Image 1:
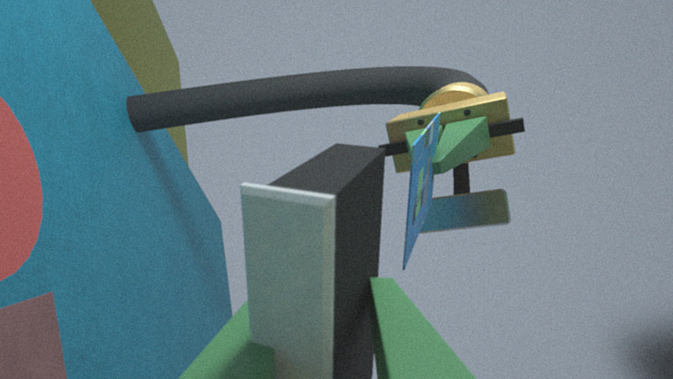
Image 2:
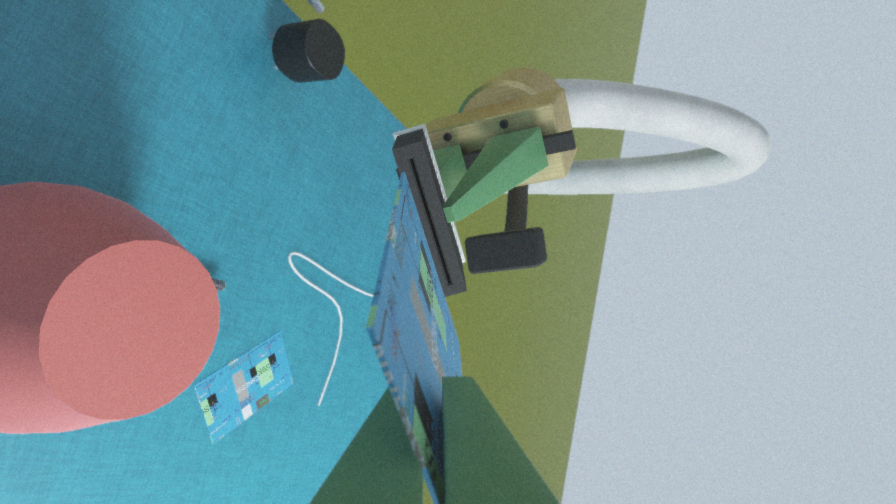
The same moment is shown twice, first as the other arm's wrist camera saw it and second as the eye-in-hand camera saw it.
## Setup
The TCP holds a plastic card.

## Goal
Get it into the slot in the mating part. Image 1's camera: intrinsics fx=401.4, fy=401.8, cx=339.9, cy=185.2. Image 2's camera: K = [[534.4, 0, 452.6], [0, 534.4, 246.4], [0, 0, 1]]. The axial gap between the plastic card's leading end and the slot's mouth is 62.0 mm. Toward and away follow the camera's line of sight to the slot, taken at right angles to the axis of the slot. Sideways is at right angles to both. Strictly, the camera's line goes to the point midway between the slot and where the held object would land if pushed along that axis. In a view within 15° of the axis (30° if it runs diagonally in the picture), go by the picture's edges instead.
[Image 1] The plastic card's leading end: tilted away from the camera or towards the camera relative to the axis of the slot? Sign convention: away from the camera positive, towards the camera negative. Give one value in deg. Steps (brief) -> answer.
Leading end at (408, 211)
50 mm back along its center line: (426, 175)
If it were straight, that would be at (426, 175)
The difference has a component of 0.2 px towards the camera
At about 1.88 px/mm, that's 0.2 / 1.88 = 0.1 mm
Its tail end leans asin(0.1 / 50) = 0° that way
=> 0
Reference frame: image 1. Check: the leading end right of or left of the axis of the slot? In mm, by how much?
5.1 mm right
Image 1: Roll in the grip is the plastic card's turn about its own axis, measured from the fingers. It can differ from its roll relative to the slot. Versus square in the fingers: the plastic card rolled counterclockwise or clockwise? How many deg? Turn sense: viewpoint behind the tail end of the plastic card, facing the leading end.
16° counterclockwise
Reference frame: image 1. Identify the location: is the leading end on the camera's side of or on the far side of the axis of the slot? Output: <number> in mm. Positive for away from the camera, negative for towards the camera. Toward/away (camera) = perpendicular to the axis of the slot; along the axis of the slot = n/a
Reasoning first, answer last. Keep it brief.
Image 1: leading end at (408, 211), slot at (356, 269)
Image 2: leading end at (431, 261), slot at (431, 223)
Let g be the gap along the axis, d the offset away from image 1's camera, and s the offset to the right in image 1
s ≈ 5.1 mm
In image 1 it looks 30.4 mm out along the axis: 0.57 g - 0.82 d + 0.03 s = 30.4
In image 2 it looks 0.0 mm across the axis (right is positive): -0.63 d + 0.78 s = 0.0
Solving: g = 62.1 mm, d = 6.3 mm
=> 6.3
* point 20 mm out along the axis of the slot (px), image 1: (376, 236)
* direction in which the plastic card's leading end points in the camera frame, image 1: [-0.34, 0.31, -0.89]
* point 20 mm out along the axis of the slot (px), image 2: (431, 240)
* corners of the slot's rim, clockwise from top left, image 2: (410, 161), (413, 160), (450, 280), (447, 281)
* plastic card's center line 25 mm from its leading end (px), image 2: (432, 300)
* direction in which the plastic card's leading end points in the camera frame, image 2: [-0.04, -0.34, 0.94]
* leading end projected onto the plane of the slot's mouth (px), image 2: (430, 204)
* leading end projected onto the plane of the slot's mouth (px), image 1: (363, 297)
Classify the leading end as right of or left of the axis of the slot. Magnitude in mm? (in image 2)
0.0 mm
